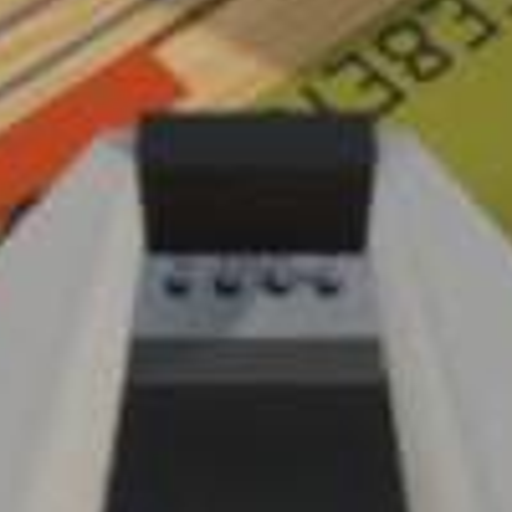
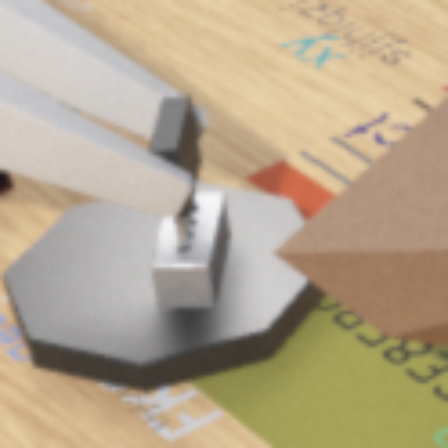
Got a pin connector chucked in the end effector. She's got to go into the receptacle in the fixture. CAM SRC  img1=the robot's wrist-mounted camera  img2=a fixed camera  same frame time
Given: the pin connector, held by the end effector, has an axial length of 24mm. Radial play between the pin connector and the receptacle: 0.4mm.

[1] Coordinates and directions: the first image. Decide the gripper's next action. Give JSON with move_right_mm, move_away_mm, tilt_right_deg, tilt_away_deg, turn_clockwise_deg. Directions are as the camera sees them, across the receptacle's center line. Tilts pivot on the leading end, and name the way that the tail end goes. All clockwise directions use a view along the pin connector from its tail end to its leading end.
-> {"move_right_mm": -0.3, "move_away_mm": -0.1, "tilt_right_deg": 0, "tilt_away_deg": 0, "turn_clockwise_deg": 0}
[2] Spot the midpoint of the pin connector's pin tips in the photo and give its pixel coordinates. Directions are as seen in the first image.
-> (255, 275)
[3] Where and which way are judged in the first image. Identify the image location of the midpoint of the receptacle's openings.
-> (253, 283)
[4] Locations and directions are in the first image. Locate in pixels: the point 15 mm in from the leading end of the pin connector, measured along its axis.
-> (255, 194)
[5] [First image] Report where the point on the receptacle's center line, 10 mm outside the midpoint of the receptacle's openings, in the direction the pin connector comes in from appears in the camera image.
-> (252, 232)
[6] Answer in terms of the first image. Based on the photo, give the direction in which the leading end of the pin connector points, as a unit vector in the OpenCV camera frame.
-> [0.00, 0.55, 0.84]
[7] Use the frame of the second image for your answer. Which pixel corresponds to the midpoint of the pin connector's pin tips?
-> (187, 223)
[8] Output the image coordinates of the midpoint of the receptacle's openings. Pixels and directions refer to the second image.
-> (188, 228)
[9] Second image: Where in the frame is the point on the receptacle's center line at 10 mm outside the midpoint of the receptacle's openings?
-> (180, 188)
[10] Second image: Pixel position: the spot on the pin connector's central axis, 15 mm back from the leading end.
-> (176, 162)
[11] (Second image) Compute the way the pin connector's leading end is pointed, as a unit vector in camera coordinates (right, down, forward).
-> [0.08, 0.77, 0.63]
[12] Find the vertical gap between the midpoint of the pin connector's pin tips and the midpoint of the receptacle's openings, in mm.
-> 1.5
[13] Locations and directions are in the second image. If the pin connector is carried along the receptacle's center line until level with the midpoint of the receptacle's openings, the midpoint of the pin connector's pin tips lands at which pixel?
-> (188, 229)
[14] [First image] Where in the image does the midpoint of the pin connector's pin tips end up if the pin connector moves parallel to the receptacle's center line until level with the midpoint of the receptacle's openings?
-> (255, 282)
